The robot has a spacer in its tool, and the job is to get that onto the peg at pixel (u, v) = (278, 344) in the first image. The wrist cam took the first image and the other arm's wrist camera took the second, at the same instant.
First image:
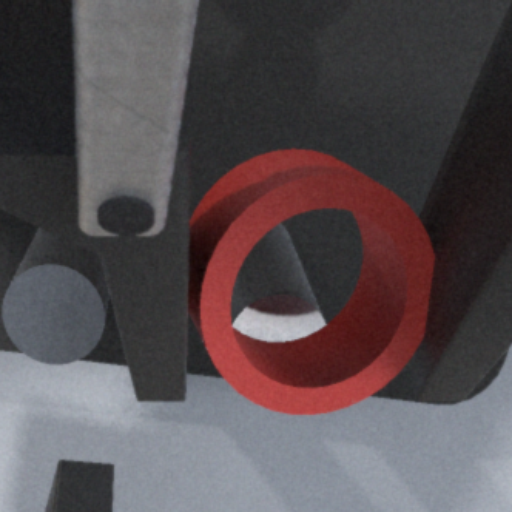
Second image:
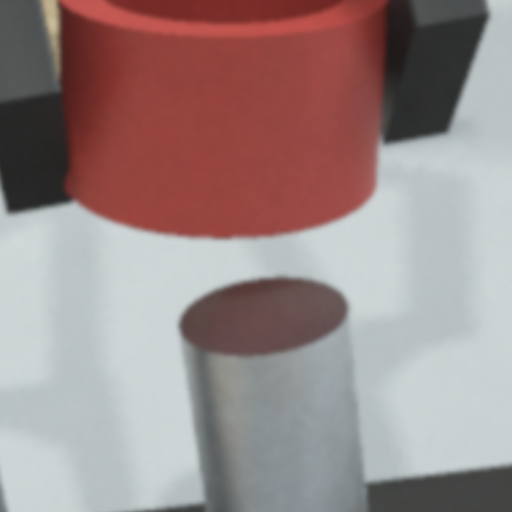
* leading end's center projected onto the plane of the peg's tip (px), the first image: (279, 249)
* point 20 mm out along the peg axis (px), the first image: (293, 400)
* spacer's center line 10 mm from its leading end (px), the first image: (304, 286)
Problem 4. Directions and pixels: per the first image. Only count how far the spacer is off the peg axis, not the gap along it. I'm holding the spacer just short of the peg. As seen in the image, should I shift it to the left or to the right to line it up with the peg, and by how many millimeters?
To the left, 4.0 mm
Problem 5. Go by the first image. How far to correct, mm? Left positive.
4.0 mm
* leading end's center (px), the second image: (219, 180)
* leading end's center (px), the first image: (285, 263)
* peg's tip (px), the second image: (263, 315)
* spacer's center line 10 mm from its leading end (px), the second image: (221, 68)
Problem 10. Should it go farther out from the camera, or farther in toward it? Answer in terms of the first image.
Farther out from the camera, 12.6 mm.
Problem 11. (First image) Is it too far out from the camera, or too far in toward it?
Too far in toward the camera, 12.6 mm.
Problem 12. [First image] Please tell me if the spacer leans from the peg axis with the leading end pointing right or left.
left
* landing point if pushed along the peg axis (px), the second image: (229, 253)
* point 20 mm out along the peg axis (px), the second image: (234, 84)
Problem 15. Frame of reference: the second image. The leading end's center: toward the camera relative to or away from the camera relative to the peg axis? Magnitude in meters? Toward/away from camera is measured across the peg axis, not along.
0.0130 m away
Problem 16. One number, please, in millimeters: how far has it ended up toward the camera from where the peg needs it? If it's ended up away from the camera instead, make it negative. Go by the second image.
-13.0 mm
